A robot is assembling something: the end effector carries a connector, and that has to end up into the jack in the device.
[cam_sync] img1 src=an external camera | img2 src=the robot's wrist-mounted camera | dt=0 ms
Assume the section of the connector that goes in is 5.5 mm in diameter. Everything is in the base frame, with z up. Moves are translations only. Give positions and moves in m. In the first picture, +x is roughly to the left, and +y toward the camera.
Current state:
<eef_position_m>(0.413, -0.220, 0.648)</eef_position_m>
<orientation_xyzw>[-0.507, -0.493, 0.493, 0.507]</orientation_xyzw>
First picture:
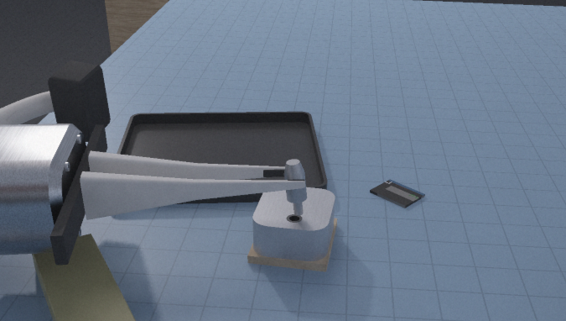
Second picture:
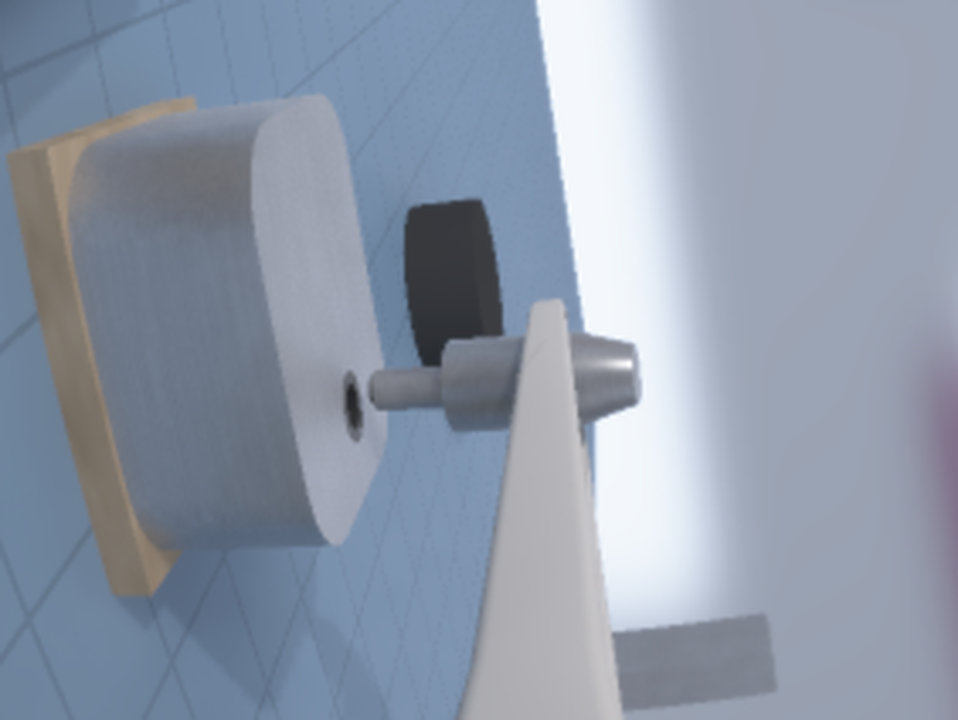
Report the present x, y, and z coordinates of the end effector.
(0.413, -0.220, 0.648)
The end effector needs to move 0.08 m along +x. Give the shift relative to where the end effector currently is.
(0.080, 0.000, 0.000)
